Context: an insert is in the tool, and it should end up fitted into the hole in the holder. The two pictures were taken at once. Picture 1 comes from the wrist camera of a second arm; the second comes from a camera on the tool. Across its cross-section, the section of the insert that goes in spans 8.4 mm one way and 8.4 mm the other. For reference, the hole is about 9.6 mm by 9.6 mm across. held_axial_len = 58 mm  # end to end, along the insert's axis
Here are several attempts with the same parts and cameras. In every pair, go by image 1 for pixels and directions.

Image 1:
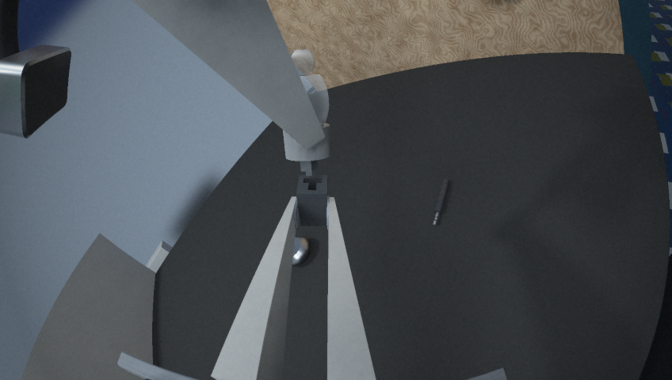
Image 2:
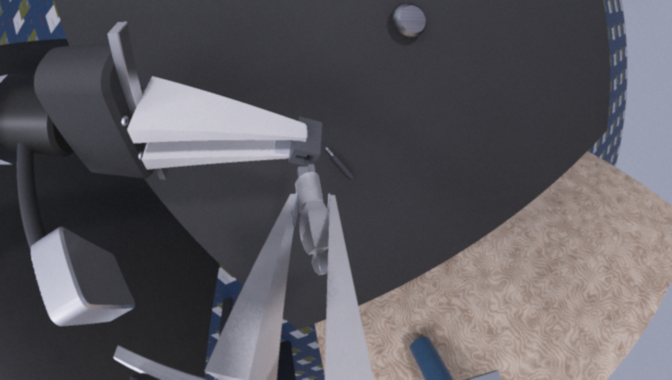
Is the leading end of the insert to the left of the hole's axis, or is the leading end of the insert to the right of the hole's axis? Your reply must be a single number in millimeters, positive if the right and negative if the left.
-1

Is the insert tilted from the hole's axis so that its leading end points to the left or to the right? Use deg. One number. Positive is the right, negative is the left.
1

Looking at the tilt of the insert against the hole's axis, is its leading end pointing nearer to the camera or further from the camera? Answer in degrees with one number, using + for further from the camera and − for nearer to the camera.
-12
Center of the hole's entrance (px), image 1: [312, 183]

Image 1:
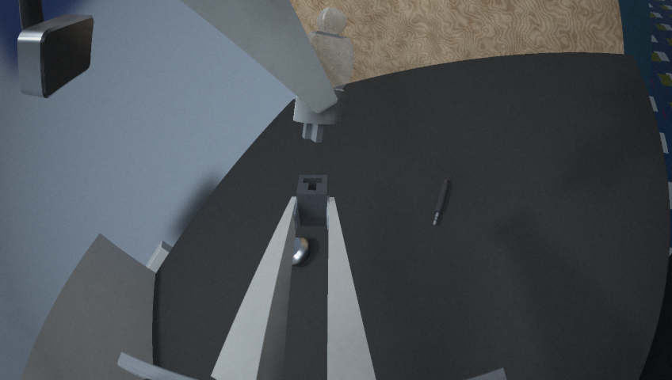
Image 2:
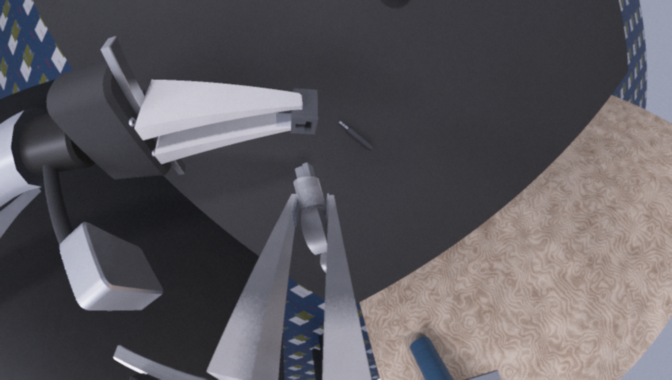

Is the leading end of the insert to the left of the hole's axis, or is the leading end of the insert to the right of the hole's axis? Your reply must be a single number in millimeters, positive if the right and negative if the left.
2

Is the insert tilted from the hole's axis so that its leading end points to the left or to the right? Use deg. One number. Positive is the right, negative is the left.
-9

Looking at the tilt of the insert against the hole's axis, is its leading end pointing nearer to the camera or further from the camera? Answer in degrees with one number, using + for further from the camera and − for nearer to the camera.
-14
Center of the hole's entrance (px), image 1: [312, 183]

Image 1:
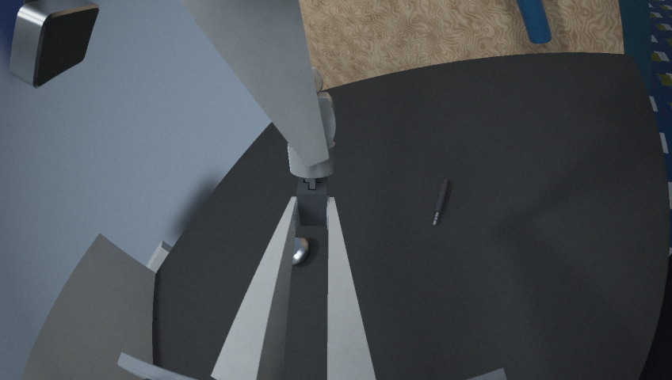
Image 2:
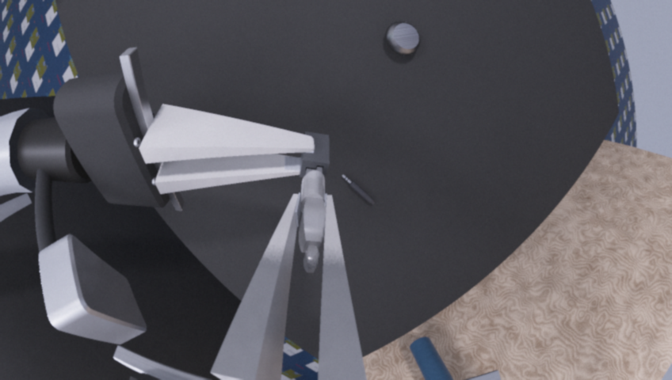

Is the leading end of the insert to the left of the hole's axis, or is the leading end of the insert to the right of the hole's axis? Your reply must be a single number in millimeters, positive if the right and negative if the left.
0

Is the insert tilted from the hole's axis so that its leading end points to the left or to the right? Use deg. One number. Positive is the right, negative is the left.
0

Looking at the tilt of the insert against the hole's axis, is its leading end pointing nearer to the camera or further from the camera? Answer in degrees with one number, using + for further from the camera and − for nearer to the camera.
0
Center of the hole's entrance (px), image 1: [312, 183]

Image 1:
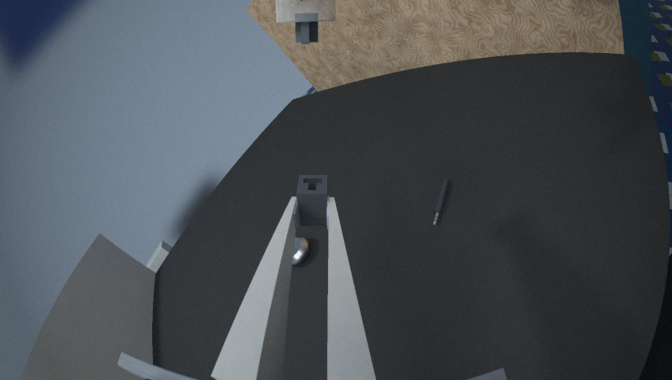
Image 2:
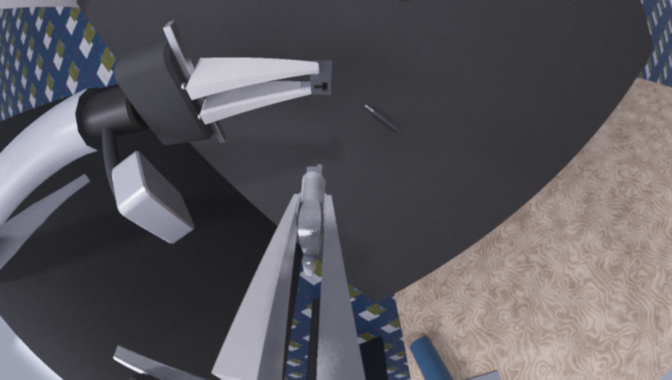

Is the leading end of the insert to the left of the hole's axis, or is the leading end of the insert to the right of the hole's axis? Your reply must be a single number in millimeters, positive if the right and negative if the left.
0

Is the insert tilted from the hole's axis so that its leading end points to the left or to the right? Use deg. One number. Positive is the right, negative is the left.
0

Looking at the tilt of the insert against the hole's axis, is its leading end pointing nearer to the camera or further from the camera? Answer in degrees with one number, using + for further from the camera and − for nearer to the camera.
0
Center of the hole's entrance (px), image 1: [312, 183]

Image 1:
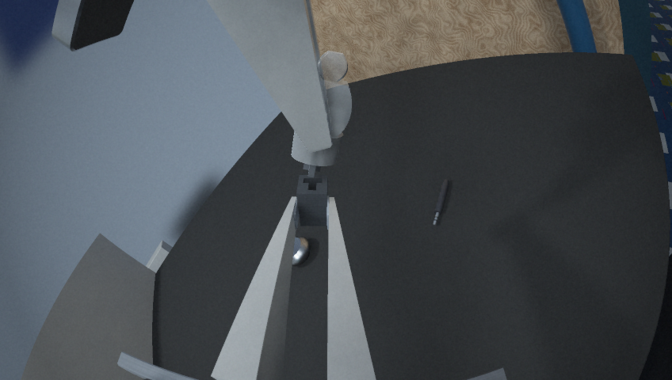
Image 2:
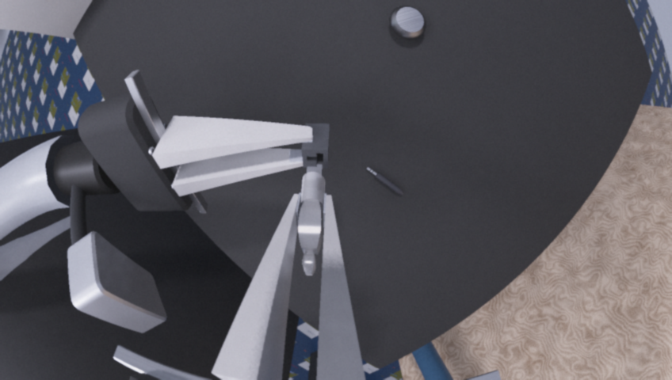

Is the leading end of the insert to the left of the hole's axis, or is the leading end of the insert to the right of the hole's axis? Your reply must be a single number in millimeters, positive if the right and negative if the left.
0

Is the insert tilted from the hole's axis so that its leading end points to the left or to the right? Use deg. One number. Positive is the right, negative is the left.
-11
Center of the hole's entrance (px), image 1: [312, 183]

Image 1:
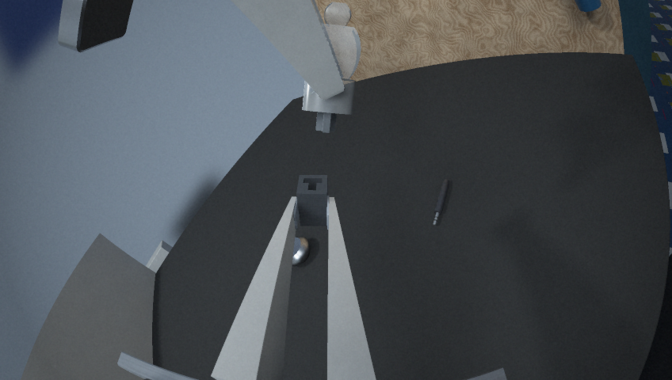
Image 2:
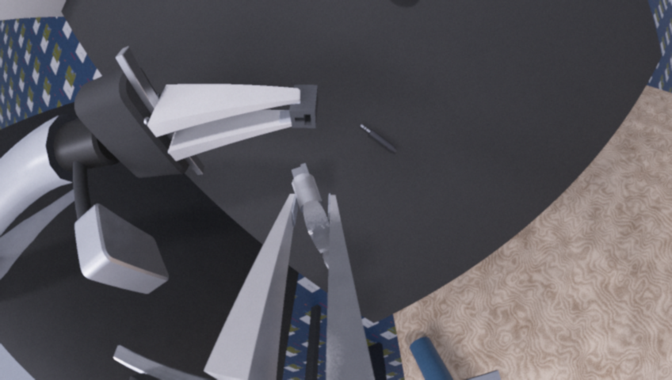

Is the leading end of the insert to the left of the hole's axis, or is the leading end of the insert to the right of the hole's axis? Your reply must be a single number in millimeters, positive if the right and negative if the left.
7

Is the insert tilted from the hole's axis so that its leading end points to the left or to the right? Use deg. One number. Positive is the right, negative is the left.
-7

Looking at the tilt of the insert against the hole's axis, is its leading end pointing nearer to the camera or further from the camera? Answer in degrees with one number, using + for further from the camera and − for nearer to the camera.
-20
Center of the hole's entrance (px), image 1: [312, 183]
